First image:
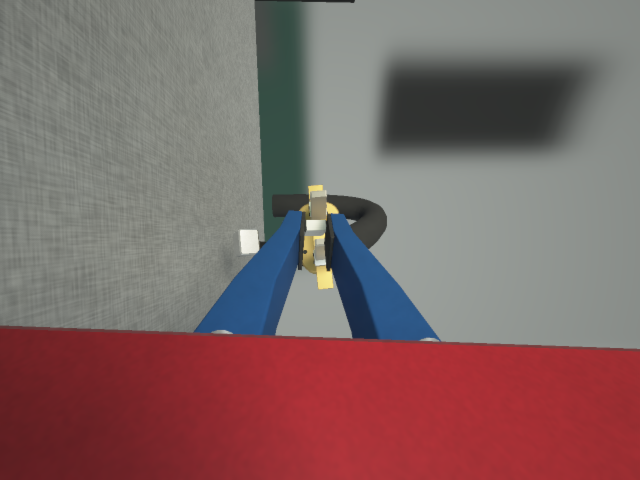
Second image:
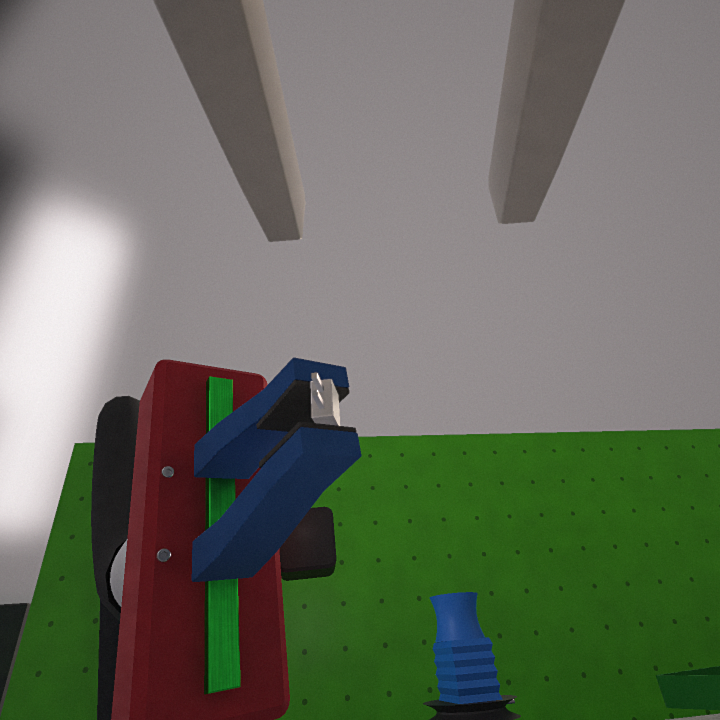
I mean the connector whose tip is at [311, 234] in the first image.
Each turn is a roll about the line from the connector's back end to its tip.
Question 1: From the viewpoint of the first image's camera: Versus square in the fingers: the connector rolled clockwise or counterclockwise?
Counterclockwise
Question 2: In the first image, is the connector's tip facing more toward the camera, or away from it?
Away
